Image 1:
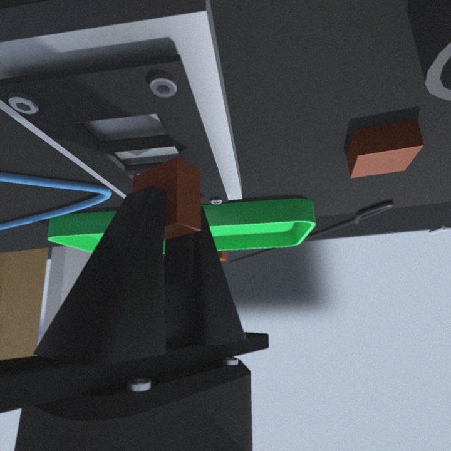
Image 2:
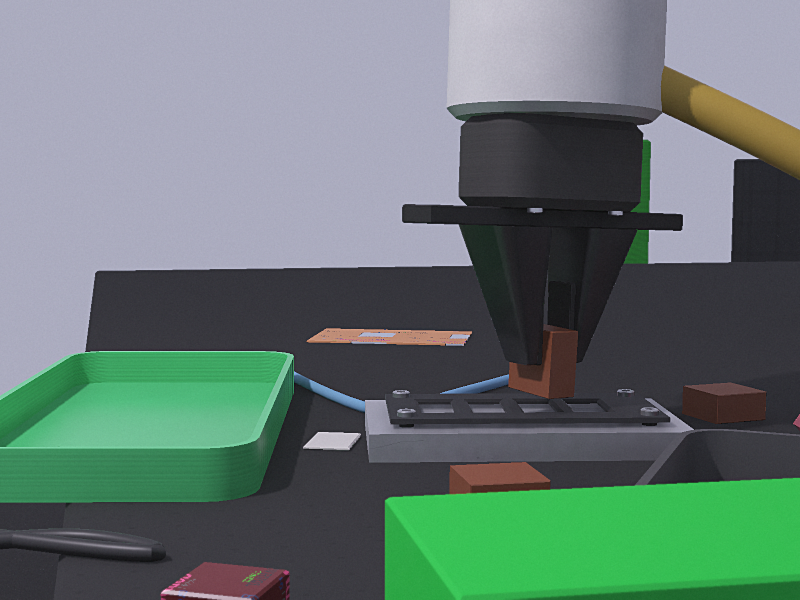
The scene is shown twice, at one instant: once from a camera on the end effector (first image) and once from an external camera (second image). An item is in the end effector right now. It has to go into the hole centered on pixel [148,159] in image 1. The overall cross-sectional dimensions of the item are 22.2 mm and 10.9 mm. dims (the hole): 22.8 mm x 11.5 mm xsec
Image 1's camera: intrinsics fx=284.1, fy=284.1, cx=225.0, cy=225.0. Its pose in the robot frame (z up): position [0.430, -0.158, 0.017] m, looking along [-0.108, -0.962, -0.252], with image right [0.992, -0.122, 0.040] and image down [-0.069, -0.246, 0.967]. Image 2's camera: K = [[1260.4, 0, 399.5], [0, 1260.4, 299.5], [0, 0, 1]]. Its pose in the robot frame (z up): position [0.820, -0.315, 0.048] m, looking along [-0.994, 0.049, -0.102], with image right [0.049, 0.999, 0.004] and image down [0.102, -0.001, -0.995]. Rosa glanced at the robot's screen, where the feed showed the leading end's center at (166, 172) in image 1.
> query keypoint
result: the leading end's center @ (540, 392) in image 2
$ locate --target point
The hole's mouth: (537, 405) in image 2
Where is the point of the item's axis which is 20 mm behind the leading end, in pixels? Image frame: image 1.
(164, 226)

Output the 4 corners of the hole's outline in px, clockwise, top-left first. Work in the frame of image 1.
(109, 155), (174, 148), (183, 164), (125, 169)

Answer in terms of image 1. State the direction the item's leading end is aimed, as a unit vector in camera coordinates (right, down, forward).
[-0.04, -0.95, 0.30]

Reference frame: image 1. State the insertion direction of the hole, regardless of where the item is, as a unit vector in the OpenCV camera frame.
[-0.04, -0.97, 0.25]

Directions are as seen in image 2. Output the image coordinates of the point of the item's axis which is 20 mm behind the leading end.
(544, 334)

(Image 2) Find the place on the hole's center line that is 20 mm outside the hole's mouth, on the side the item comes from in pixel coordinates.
(538, 347)

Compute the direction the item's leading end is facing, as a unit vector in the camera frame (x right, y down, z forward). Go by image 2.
[-0.05, 0.99, 0.10]

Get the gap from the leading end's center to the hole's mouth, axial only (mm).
5.6 mm

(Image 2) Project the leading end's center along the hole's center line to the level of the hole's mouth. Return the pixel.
(540, 408)

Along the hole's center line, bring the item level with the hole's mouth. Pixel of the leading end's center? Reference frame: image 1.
(166, 158)

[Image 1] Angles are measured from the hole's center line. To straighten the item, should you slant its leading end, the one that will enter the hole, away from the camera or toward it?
toward

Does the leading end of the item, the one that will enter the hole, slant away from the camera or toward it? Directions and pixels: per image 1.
away

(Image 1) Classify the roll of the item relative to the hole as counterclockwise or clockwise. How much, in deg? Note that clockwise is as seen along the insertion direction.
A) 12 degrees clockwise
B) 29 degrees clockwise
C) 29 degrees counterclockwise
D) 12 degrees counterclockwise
C

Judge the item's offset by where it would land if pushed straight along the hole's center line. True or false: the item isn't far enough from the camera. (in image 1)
True
